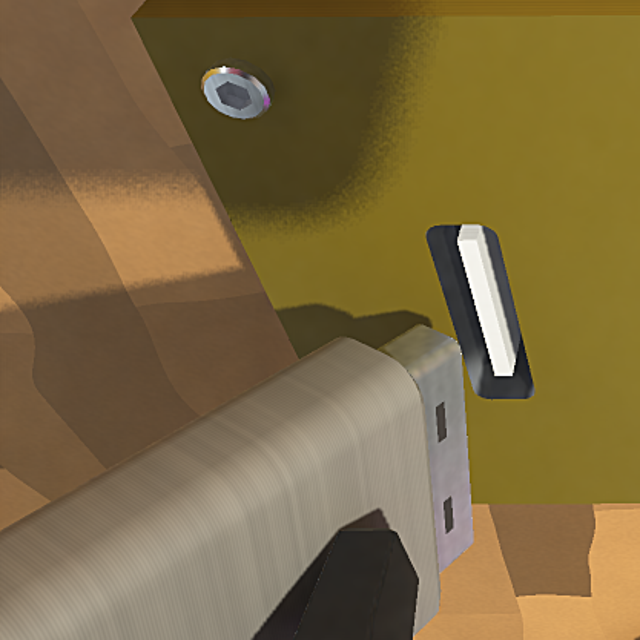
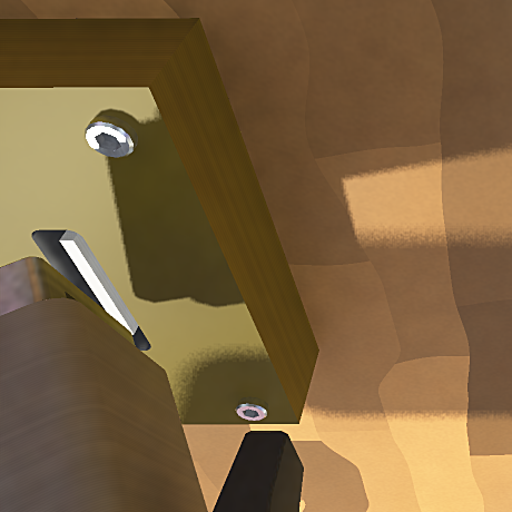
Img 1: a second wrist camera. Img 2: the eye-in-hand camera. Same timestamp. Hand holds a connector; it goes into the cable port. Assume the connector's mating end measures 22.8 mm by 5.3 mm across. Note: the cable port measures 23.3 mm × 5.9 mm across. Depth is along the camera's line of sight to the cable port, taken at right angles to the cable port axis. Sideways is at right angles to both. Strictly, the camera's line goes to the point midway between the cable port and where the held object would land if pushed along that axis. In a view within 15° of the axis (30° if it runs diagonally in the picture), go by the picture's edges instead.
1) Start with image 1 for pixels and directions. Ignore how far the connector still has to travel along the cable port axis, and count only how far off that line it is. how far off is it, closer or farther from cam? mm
farther, 7.7 mm

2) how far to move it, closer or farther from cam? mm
closer, 7.7 mm

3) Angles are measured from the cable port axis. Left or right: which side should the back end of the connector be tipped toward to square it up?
Right

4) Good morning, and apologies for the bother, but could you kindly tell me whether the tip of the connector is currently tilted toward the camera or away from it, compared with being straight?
Away
